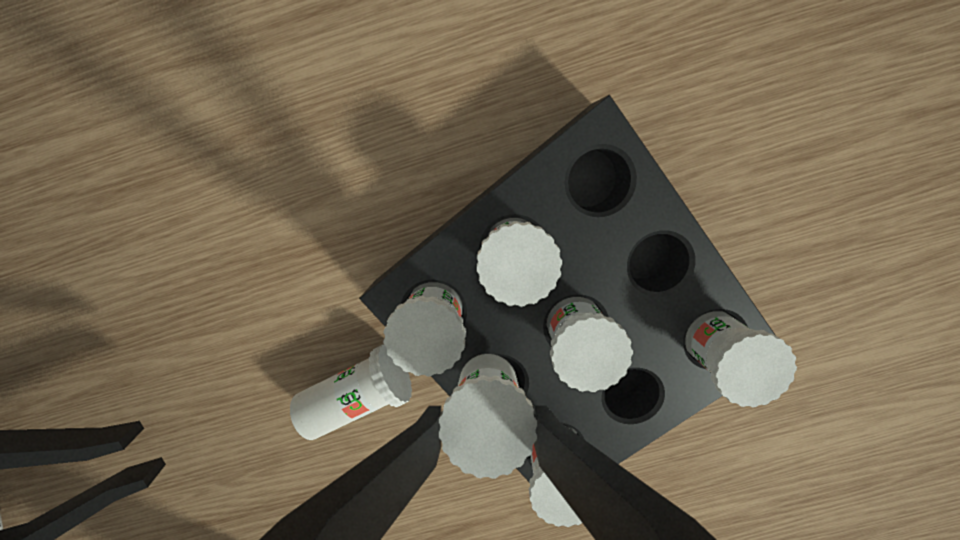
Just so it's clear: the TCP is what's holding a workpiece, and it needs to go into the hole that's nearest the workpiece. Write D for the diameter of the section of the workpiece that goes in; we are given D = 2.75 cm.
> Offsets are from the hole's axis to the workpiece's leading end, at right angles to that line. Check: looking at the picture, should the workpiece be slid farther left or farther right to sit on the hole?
Farther right

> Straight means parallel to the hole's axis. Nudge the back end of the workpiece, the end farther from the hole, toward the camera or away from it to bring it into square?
Away from it

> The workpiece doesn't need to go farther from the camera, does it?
Yes, it does.

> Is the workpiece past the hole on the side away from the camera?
No
